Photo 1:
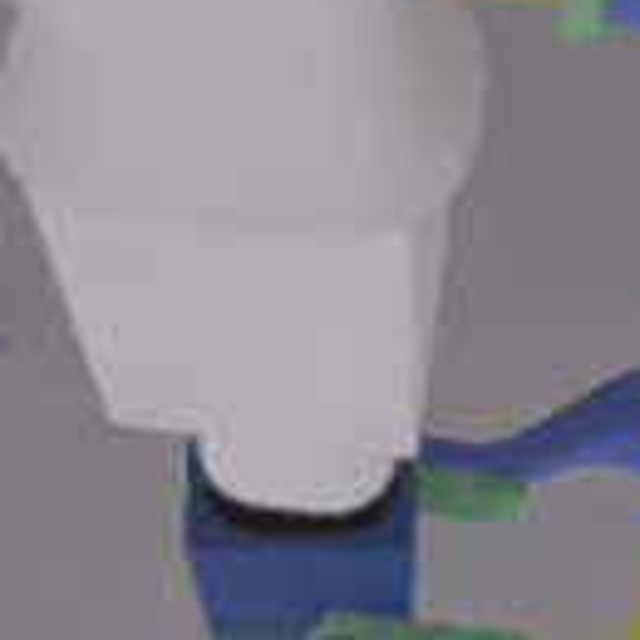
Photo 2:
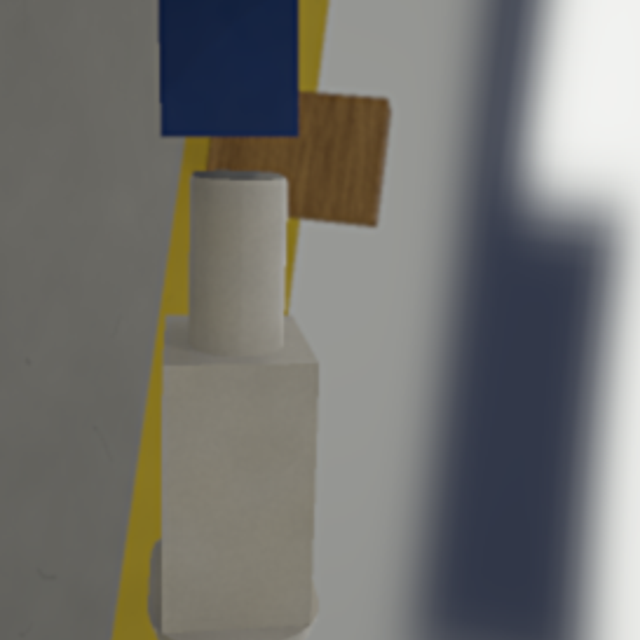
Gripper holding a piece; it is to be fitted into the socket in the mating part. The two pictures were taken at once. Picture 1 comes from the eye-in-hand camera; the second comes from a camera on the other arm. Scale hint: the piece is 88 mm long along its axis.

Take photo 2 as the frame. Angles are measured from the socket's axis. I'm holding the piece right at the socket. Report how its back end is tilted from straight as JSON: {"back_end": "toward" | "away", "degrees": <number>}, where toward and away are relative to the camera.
{"back_end": "away", "degrees": 2}
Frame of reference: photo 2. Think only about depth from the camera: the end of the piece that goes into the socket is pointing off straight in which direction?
Toward the camera
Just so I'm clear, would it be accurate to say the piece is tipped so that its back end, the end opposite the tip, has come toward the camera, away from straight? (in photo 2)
No
